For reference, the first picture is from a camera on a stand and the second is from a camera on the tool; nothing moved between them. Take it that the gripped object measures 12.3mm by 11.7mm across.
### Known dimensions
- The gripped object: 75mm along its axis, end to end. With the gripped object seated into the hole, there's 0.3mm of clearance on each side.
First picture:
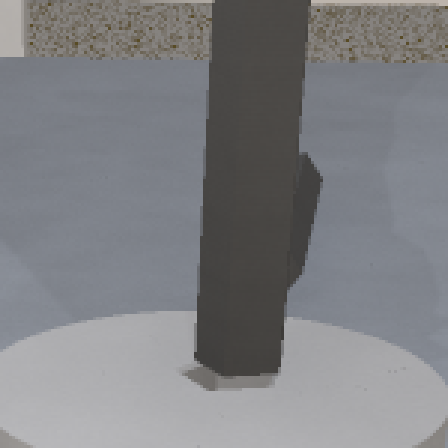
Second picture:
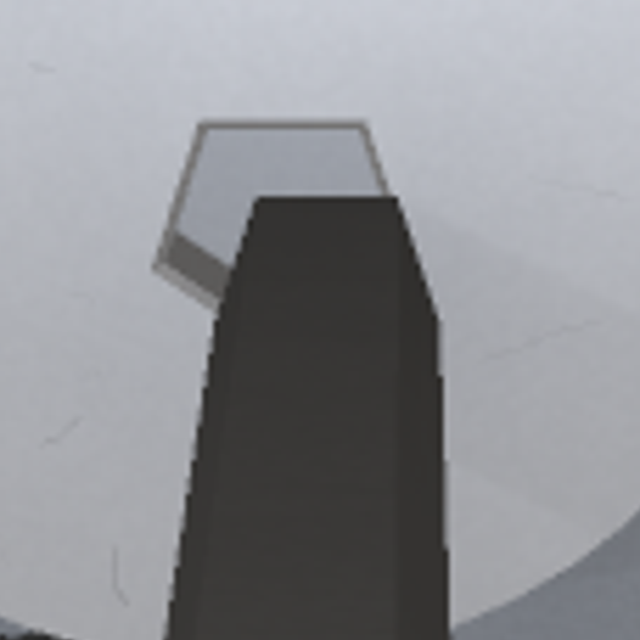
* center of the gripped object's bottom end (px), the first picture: x=241, y=362
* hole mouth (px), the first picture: x=230, y=372
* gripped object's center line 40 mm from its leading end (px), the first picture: x=262, y=52
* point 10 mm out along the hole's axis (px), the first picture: x=234, y=300
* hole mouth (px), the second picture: x=284, y=230
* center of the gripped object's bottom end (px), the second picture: x=327, y=288
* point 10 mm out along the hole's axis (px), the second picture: x=277, y=295
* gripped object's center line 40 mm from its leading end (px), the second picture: x=305, y=618
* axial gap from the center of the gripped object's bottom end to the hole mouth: 0.000 m
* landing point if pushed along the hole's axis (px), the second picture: x=327, y=287
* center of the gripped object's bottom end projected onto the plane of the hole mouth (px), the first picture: x=241, y=363

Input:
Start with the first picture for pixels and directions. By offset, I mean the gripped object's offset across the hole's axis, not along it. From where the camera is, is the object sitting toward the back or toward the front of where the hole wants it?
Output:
back

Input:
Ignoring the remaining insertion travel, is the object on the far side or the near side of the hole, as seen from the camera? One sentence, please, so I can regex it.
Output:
It is on the far side.

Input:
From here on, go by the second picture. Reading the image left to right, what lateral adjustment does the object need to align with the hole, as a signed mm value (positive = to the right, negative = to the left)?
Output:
-3 mm

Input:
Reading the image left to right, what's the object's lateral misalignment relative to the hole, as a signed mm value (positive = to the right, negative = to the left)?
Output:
+3 mm
